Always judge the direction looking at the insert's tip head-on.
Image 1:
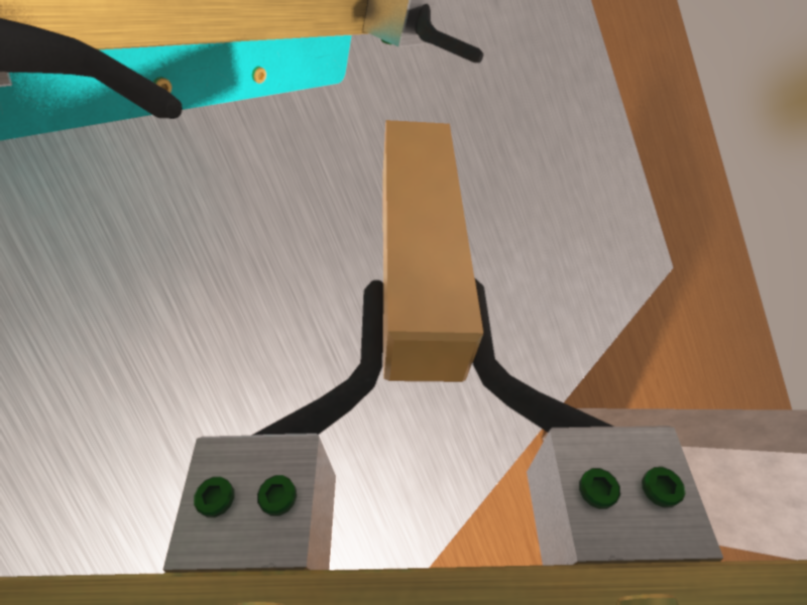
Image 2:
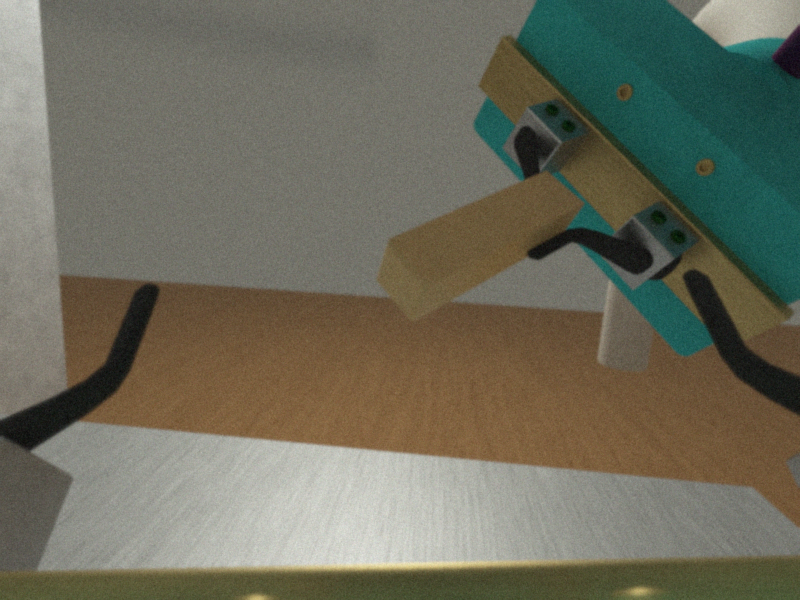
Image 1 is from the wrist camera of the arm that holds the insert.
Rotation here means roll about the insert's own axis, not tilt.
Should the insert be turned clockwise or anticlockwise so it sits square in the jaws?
clockwise
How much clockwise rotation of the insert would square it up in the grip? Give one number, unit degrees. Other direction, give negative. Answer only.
+6
